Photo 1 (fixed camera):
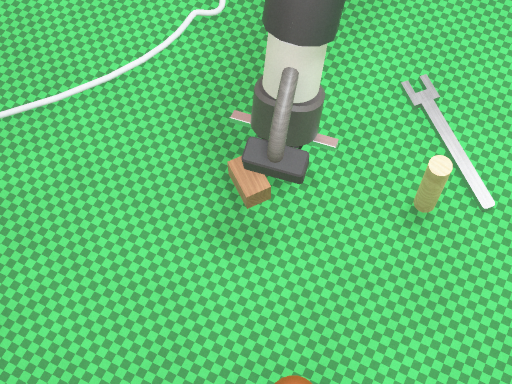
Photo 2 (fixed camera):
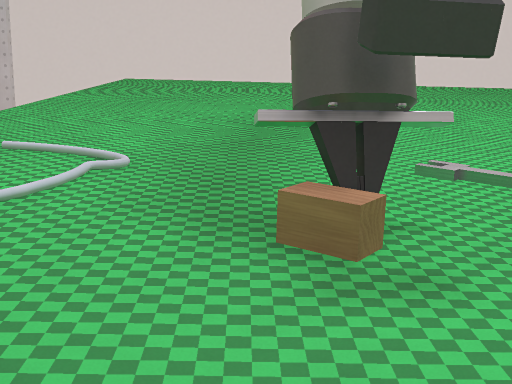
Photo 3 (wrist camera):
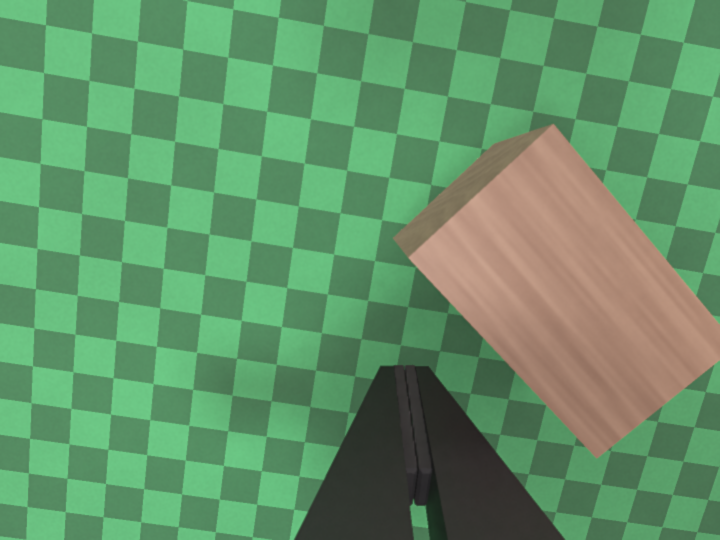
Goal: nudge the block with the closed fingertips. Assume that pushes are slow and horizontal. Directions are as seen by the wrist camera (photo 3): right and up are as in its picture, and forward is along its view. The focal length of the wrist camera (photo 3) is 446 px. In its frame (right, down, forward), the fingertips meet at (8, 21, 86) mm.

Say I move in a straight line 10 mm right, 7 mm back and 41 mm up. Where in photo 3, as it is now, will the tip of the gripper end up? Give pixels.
(465, 161)

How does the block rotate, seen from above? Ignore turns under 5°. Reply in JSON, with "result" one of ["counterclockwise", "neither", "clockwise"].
{"result": "clockwise"}

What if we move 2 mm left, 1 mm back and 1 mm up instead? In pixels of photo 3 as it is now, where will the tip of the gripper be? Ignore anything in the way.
(394, 376)

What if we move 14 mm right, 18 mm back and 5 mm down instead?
(504, 444)

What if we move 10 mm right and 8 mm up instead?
(452, 338)

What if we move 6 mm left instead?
(372, 380)

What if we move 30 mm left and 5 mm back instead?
(240, 387)
